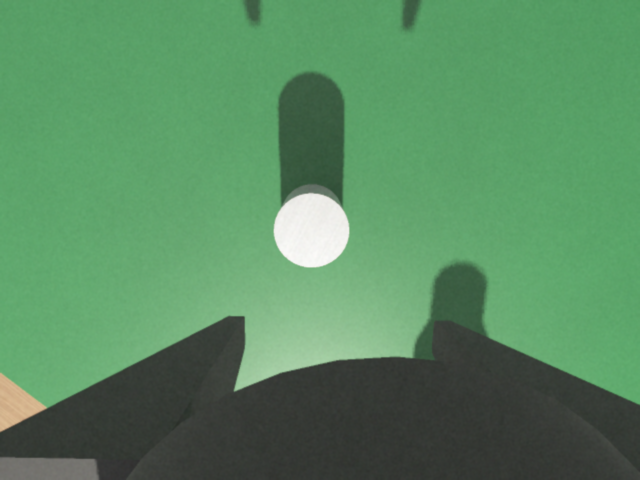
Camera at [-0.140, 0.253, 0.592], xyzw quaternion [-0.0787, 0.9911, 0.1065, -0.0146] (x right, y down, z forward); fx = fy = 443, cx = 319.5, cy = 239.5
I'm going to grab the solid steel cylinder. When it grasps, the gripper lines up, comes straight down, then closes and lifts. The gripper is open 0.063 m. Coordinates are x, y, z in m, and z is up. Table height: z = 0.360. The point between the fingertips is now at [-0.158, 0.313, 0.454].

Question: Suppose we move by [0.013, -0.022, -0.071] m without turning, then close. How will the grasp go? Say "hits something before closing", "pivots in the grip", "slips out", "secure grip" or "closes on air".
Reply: secure grip

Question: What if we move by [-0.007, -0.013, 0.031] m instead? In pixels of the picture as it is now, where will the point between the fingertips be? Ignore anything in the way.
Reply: [381, 341]

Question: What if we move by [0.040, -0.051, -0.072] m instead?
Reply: [264, 155]
